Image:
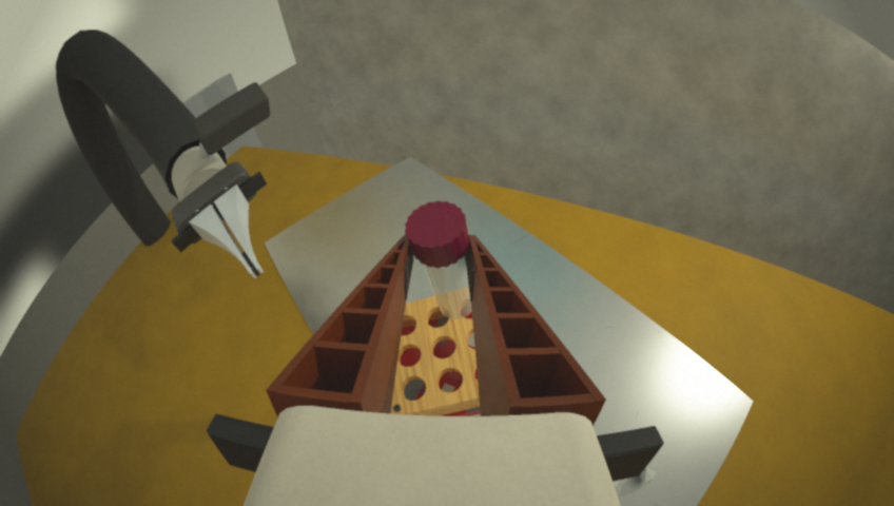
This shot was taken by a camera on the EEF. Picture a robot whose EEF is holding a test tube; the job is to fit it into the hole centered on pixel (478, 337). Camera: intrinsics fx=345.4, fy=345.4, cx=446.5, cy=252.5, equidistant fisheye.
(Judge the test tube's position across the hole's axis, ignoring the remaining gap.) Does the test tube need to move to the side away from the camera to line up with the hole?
Yes

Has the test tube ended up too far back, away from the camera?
No

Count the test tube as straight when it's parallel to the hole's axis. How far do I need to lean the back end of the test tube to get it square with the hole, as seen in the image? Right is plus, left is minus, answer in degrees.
-2°

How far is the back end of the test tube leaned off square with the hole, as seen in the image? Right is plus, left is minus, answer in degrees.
2°

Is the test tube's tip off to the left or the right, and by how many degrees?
The left, 2°

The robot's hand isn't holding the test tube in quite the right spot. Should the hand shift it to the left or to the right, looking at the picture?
It should shift it to the right.

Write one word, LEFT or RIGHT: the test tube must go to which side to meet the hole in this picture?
RIGHT

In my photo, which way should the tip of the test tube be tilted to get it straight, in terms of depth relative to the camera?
Toward the camera

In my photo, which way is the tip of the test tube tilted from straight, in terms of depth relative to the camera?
Away from the camera
